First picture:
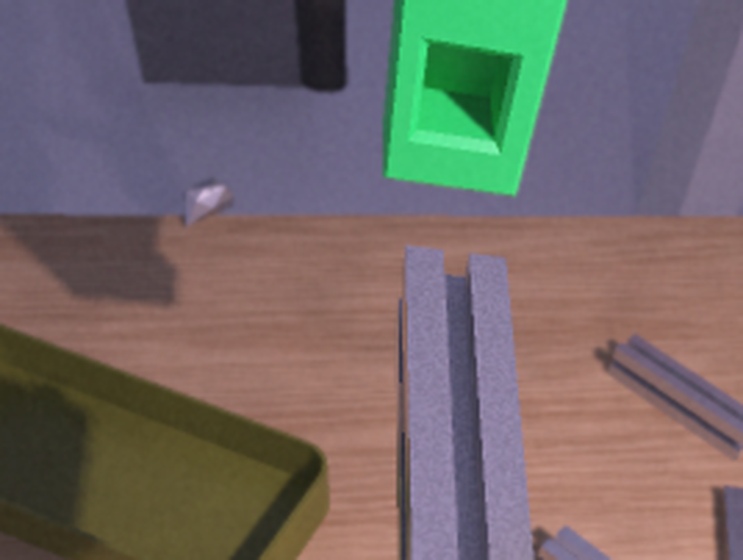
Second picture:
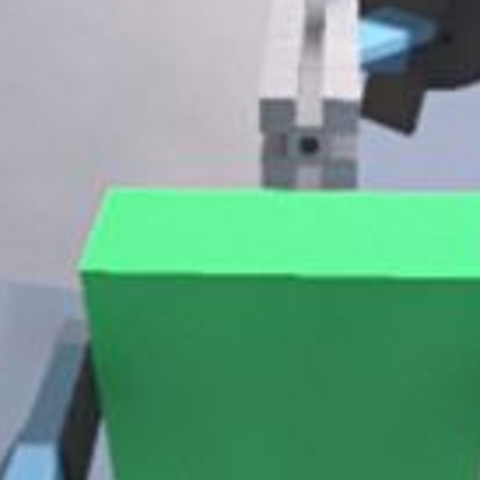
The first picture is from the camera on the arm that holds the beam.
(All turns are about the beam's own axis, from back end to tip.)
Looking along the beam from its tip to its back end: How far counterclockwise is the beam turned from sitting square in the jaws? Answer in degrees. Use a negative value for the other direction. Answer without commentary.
11

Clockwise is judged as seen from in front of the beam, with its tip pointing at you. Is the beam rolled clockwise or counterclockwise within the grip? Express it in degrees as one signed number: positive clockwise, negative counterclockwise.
-11

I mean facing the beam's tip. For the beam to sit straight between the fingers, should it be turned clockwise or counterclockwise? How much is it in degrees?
11 degrees clockwise

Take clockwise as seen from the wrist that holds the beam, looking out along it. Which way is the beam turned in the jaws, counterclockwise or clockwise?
Clockwise
